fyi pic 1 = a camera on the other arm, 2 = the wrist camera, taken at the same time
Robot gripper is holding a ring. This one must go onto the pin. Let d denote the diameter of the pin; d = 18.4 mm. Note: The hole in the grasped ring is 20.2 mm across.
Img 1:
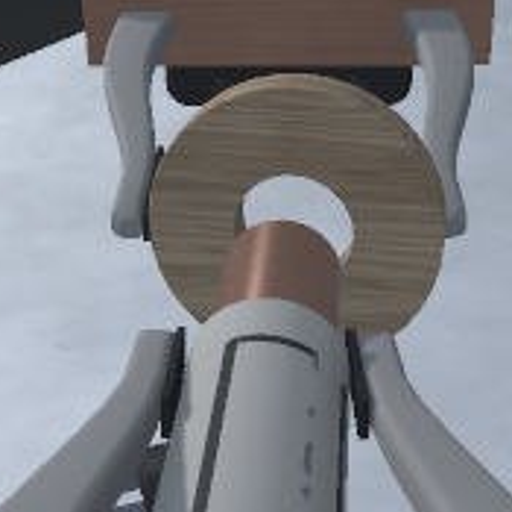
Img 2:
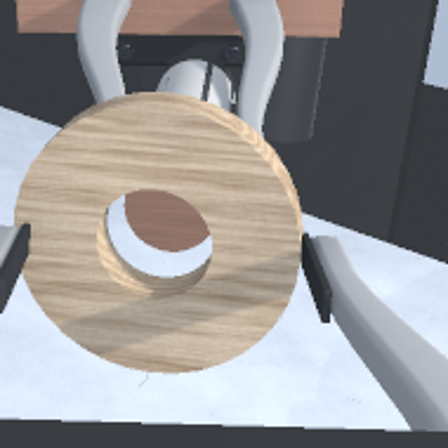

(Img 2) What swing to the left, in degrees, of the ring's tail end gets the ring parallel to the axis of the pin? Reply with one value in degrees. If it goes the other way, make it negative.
-5

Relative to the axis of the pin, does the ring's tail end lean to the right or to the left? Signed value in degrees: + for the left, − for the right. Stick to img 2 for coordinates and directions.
5

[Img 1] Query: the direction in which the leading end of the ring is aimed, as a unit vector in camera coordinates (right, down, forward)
[-0.18, 0.36, -0.92]

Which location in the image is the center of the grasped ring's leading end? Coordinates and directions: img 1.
(292, 232)

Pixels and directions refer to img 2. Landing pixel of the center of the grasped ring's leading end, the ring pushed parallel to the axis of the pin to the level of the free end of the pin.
(167, 203)

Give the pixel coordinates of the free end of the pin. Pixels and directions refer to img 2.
(172, 206)

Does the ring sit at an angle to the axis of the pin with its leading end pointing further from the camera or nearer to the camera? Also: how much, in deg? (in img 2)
nearer, 5°

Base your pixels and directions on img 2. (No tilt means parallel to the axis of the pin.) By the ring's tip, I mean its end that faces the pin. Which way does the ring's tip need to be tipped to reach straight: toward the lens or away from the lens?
Away from the lens, by 5°.

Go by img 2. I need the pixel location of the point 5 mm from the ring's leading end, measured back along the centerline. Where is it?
(156, 237)

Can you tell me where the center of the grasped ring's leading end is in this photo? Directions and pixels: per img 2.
(162, 225)

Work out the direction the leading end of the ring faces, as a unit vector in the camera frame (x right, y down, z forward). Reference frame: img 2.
[0.16, -0.28, 0.95]

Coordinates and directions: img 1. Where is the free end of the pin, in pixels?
(282, 272)

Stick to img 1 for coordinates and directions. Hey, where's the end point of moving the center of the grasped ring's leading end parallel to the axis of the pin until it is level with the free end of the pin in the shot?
(288, 268)

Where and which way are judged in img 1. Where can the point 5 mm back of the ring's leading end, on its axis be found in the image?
(297, 220)

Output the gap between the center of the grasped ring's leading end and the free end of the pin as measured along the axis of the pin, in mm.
12.1 mm
